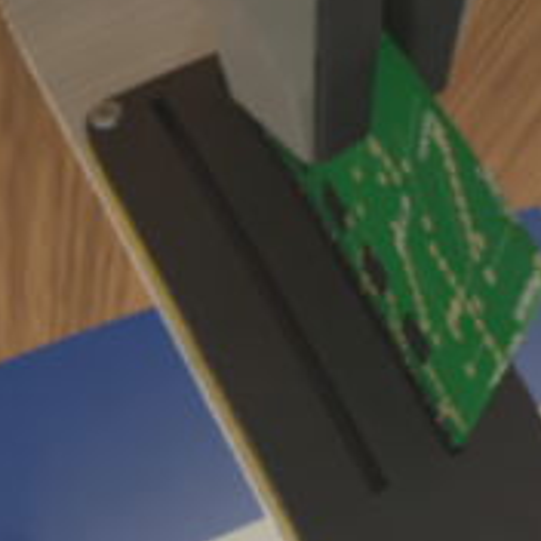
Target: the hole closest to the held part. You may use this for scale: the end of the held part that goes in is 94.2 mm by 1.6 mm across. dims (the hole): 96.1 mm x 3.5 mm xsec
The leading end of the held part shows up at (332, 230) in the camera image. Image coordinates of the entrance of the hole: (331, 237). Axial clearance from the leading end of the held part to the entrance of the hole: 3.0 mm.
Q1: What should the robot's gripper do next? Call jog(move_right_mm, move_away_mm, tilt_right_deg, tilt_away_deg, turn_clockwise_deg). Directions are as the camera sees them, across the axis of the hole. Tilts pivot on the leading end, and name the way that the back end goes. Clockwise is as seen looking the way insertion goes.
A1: jog(-0.1, 0.1, 0, 0, 0)

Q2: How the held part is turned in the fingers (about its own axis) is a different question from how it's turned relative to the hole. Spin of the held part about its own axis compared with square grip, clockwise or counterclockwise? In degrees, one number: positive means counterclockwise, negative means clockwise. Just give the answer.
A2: -12
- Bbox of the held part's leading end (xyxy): [226, 69, 455, 435]
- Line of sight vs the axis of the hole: 29°
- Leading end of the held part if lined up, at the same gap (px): (331, 230)
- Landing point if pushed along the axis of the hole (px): (332, 238)
